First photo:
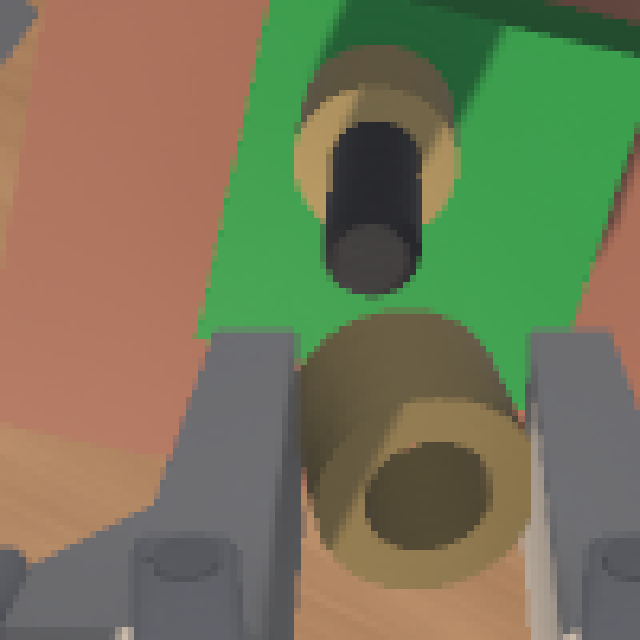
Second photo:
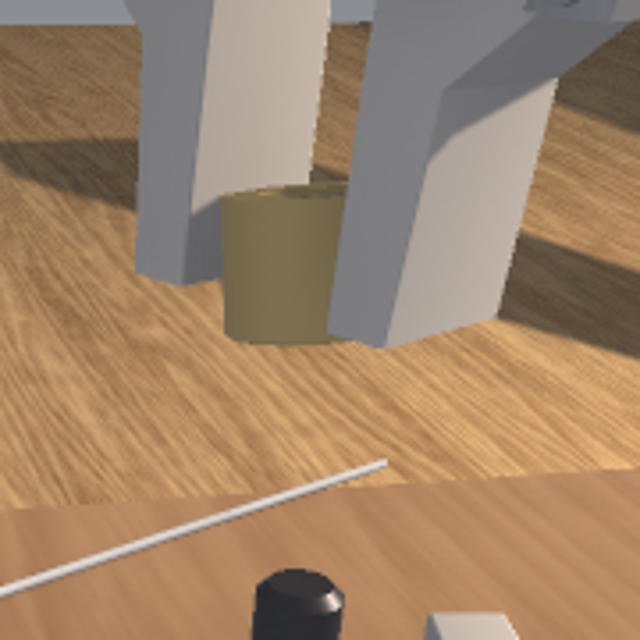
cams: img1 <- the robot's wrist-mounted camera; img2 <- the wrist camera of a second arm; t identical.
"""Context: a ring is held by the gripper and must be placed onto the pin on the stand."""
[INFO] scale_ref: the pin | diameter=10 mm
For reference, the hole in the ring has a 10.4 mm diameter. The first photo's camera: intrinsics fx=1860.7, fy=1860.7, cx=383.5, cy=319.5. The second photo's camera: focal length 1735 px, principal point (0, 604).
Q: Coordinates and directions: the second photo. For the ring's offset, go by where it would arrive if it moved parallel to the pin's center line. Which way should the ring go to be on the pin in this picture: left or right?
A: right
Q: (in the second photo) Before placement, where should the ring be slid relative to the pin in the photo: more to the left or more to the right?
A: It should be slid more to the right.
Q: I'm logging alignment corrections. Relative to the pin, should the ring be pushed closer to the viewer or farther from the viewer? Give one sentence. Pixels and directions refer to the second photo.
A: It should be pushed closer to the viewer.
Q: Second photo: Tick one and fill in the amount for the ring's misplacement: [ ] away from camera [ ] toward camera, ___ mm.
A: Away from camera, 1.5 mm
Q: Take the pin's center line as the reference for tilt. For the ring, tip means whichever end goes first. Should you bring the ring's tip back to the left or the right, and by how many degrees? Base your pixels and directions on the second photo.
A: The left, 8°
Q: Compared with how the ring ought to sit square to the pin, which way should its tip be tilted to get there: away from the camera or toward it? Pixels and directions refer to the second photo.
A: Away from the camera
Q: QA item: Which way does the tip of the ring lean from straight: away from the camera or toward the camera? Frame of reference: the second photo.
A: The tip leans 9° toward the camera.
